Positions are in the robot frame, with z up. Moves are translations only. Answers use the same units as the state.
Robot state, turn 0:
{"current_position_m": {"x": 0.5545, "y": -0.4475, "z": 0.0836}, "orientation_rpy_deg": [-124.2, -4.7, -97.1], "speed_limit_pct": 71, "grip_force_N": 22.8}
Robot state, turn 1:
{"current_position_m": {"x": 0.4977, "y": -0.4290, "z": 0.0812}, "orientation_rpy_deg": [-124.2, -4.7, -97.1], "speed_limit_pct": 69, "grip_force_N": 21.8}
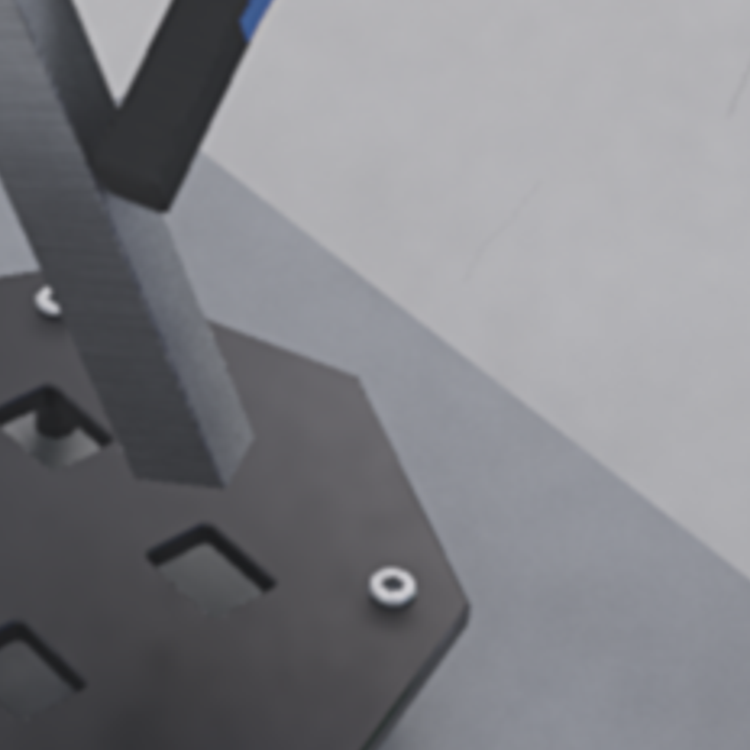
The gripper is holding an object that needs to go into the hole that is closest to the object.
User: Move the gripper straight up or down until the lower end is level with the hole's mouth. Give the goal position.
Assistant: {"x": 0.4977, "y": -0.4290, "z": 0.0674}

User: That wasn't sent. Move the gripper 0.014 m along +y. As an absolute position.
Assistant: {"x": 0.4977, "y": -0.4150, "z": 0.0812}

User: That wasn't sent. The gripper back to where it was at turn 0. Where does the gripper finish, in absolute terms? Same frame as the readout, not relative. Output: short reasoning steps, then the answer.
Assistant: Now at {"x": 0.4977, "y": -0.4290, "z": 0.0812}
Move by {"x": 0.0568, "y": -0.0185, "z": 0.0024}
x: 0.4977 + 0.0568 = 0.5545
y: -0.4290 - 0.0185 = -0.4475
z: 0.0812 + 0.0024 = 0.0836
Answer: {"x": 0.5545, "y": -0.4475, "z": 0.0836}
